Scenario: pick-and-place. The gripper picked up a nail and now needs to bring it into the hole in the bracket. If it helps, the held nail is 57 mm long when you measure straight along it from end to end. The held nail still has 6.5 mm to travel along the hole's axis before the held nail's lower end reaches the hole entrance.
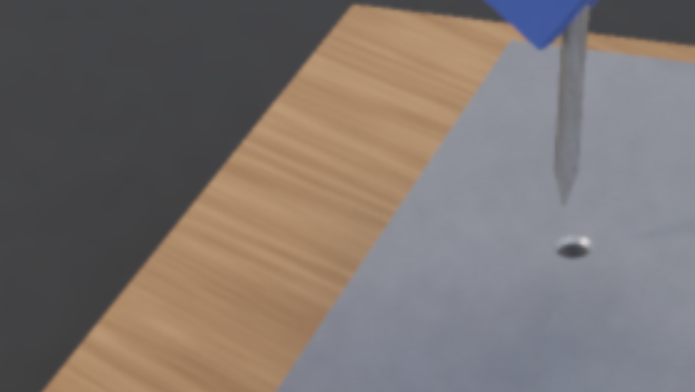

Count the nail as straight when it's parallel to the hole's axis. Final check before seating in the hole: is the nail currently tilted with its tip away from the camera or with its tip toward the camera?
It is tilted with its tip 9° toward the camera.
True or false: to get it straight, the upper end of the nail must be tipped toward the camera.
True
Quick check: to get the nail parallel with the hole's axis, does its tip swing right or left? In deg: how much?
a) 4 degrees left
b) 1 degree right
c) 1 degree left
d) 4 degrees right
d
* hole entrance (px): (573, 247)
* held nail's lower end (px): (564, 205)
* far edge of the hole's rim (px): (573, 238)
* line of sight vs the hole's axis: 56 degrees
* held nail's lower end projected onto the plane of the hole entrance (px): (564, 244)
